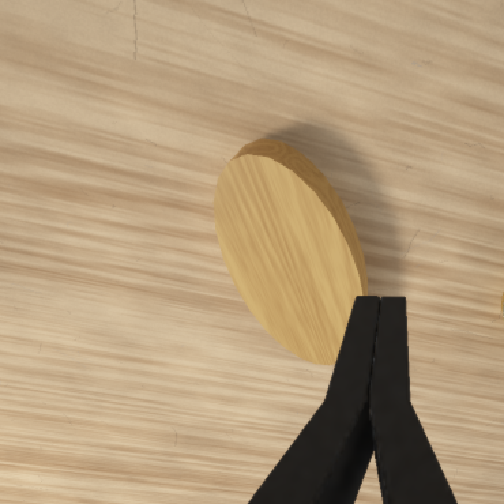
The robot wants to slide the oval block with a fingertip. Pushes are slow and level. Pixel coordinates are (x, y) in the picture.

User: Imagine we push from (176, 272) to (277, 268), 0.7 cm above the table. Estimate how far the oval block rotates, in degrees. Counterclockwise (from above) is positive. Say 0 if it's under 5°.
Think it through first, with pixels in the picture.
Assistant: In the picture, it goes mostly right.
The center of mass is at (300, 269).
The push's line passes through the center of mass.
Pushing right, through the center of mass, slides it with almost no turn.
Answer: 0
